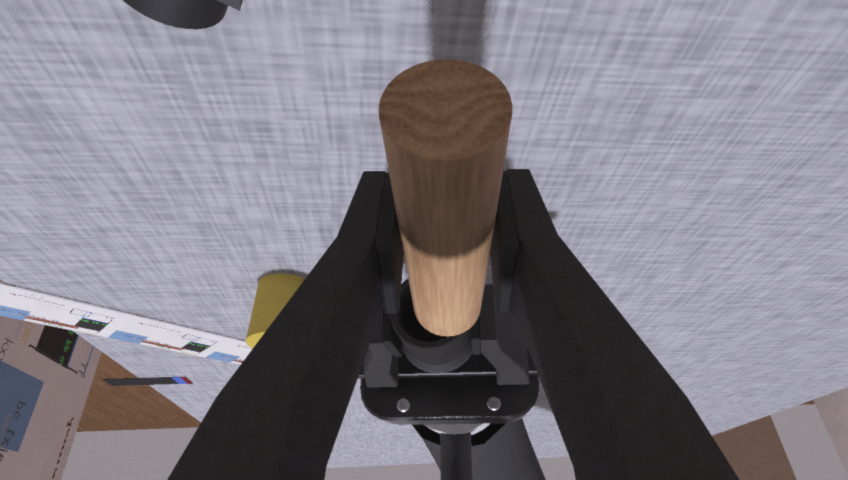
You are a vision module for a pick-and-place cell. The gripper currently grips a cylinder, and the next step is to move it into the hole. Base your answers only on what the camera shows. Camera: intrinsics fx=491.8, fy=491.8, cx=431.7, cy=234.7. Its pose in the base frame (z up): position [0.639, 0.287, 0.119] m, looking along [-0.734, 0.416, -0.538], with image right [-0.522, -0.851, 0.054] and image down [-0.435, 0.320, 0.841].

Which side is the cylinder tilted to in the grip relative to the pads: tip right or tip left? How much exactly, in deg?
0°
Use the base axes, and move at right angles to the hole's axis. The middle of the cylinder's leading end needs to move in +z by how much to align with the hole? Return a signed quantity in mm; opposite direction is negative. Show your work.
Move right ≈ -4.7 mm, along [-0.40, -0.89, -0.21]
Move away from the camera ≈ 3.4 mm, along [0.21, 0.13, -0.97]
z: -4.7 × -0.21 + 3.4 × -0.97 = -2.3 mm
=> -2.3
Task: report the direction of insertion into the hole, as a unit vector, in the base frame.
[-0.89, 0.43, -0.13]
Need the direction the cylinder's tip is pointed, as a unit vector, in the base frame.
[-0.87, 0.49, -0.07]
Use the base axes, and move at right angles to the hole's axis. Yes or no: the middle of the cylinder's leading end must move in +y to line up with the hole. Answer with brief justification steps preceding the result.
Move right ≈ -4.7 mm, along [-0.40, -0.89, -0.21]
Move away from the camera ≈ 3.4 mm, along [0.21, 0.13, -0.97]
y: -4.7 × -0.89 + 3.4 × 0.13 = 4.6 mm
=> Yes
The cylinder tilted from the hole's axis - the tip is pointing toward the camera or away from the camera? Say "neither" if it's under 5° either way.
neither
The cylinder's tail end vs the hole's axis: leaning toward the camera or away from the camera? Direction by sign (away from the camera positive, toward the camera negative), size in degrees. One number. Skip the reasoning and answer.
3
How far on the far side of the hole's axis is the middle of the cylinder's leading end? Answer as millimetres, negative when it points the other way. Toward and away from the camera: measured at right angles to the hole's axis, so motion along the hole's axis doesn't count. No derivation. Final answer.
-3.4
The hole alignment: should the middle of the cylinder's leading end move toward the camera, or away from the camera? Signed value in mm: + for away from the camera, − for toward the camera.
3.4
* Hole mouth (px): [429, 308]
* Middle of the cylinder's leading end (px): [447, 303]
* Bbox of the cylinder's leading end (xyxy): [414, 272, 480, 335]
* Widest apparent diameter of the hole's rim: 66 px
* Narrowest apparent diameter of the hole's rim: 63 px
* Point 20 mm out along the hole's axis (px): [420, 283]
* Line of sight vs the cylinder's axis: 21°
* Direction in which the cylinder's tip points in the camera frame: [0.03, 0.48, 0.88]
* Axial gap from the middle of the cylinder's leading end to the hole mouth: 10.9 mm
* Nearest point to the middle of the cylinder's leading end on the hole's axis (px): [424, 296]
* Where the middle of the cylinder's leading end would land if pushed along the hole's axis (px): [450, 315]
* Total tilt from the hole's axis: 5°
